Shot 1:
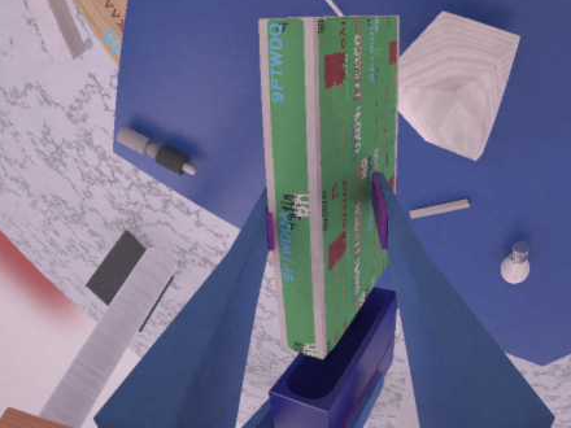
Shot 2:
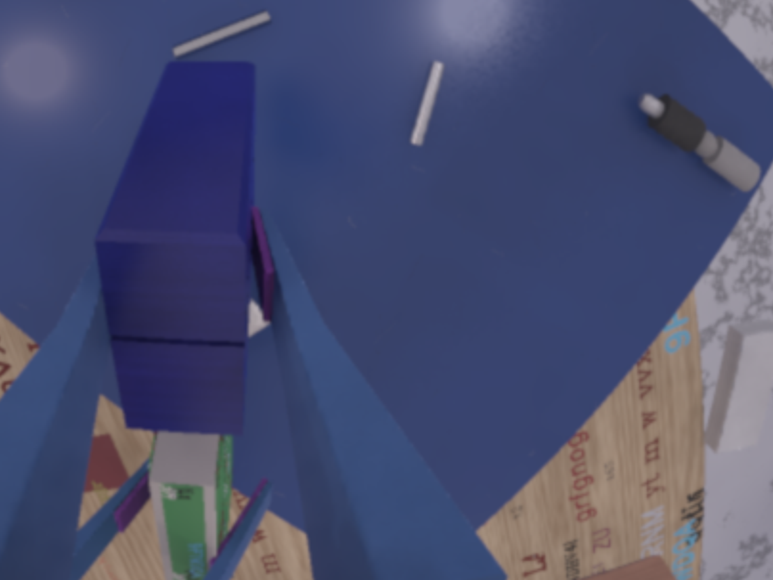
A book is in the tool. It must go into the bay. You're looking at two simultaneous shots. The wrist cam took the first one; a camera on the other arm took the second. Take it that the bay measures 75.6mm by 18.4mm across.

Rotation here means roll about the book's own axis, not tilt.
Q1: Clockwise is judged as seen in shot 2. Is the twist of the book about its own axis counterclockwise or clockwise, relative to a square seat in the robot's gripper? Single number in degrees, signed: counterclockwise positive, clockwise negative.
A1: 25
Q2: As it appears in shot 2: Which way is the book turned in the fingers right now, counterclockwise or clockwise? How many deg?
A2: Counterclockwise, 25°
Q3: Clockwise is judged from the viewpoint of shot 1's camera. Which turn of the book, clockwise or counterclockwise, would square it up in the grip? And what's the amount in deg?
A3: Counterclockwise, 25°
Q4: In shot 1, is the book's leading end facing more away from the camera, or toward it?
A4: Away
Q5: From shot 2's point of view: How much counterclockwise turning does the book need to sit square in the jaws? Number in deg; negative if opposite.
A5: -25
